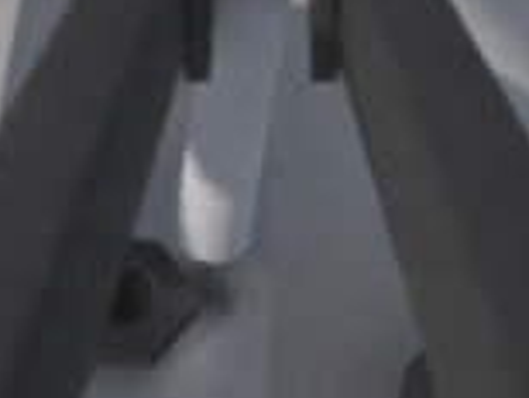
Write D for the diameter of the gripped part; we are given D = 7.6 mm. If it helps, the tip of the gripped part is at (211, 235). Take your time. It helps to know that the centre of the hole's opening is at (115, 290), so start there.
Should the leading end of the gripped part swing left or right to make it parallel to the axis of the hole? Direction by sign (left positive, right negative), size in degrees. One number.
-1

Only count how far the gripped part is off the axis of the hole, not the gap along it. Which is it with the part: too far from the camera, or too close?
Too far from the camera, 7.5 mm.

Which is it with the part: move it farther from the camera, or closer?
Move it closer to the camera, 7.5 mm.

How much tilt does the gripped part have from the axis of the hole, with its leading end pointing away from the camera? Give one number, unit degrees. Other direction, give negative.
-2

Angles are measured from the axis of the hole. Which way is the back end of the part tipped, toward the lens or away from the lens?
Away from the lens
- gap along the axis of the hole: 1.6 mm
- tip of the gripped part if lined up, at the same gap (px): (116, 278)
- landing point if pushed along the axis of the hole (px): (209, 247)
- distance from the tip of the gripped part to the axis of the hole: 11.6 mm
